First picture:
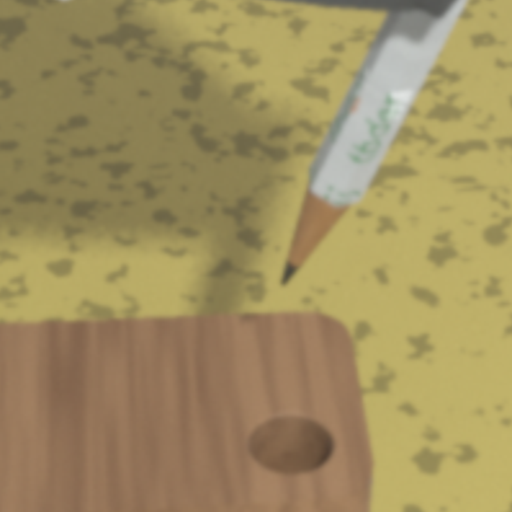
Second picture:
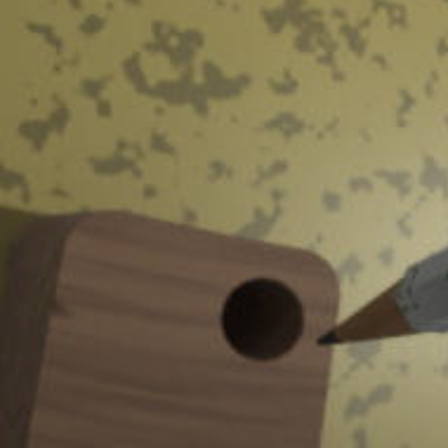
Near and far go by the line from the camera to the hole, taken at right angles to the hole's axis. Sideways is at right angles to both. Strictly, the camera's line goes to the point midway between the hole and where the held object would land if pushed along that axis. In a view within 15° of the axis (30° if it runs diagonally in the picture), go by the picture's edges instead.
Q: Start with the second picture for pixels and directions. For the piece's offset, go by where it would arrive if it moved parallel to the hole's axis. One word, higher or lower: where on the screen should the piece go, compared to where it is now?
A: higher
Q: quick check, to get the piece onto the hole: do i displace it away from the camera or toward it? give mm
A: away from the camera, 4.1 mm
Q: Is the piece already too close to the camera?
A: Yes
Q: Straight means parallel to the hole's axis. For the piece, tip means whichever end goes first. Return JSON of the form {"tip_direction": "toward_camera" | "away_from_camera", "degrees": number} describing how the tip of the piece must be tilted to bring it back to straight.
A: {"tip_direction": "away_from_camera", "degrees": 7}
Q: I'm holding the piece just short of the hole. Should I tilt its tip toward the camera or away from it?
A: Away from the camera.
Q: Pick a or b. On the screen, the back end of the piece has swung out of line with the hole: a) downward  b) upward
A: b
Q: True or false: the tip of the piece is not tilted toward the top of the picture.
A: True
